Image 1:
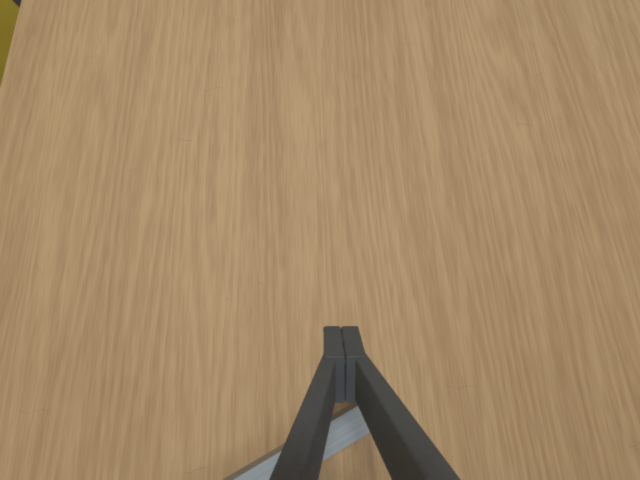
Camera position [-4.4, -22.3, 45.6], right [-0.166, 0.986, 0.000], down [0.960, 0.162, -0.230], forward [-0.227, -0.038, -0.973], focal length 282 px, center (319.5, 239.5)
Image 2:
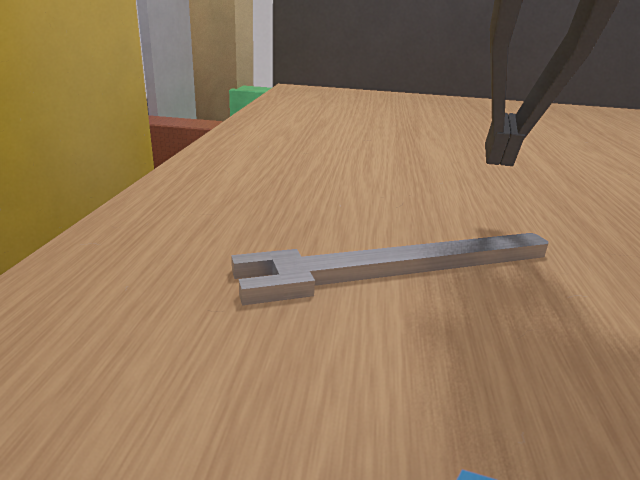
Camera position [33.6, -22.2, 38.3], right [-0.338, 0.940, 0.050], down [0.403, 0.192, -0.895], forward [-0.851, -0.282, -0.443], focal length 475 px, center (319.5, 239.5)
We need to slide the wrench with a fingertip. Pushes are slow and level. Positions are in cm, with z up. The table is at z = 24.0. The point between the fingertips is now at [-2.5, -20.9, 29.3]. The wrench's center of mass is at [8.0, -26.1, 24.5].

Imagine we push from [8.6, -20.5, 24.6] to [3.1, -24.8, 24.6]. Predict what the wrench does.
It slides, and turns counterclockwise by about 30° (seen from above).
